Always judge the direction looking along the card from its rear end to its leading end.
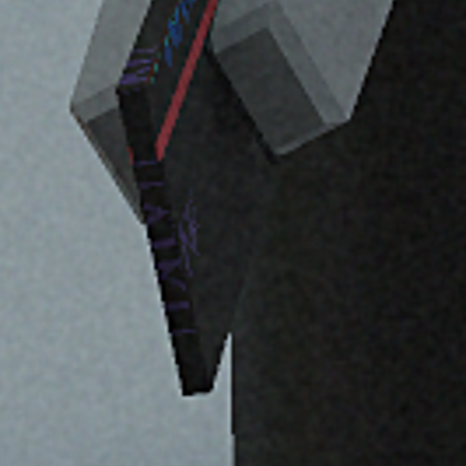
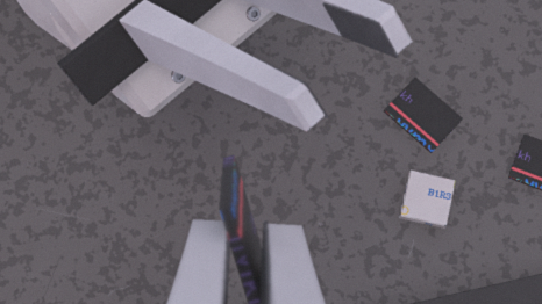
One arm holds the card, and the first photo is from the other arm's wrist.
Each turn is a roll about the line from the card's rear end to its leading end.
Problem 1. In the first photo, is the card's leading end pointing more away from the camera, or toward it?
Toward
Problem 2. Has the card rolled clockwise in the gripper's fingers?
No
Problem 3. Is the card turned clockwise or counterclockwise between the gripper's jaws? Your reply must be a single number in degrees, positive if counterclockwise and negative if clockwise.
+19
